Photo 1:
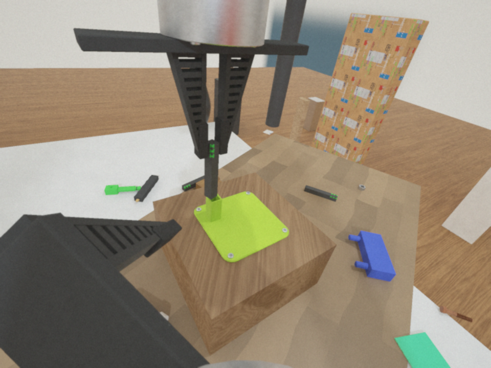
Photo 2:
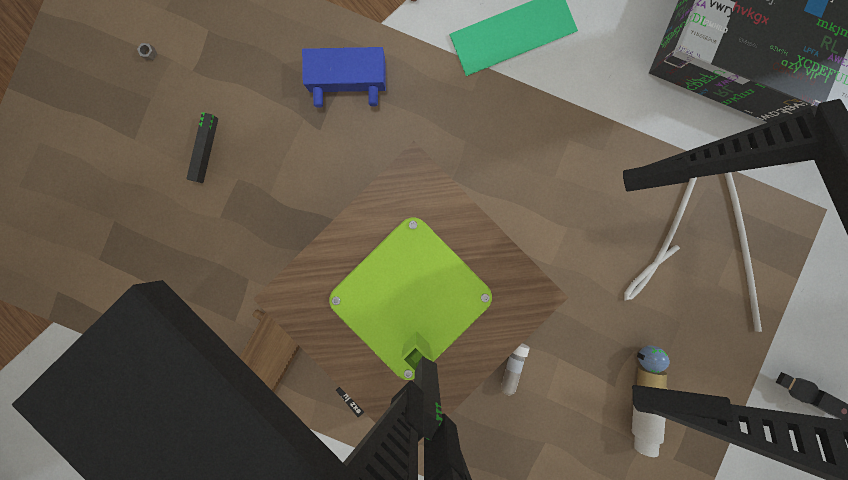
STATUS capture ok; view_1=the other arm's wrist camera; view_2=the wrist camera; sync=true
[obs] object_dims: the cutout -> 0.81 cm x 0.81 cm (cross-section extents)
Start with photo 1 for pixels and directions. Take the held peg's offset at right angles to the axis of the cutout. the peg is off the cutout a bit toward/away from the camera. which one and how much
toward, 4.3 mm
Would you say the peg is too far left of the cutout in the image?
Yes
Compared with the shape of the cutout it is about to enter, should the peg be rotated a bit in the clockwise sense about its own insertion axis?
Yes
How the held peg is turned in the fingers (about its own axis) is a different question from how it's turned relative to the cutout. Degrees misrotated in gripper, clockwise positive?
-19°
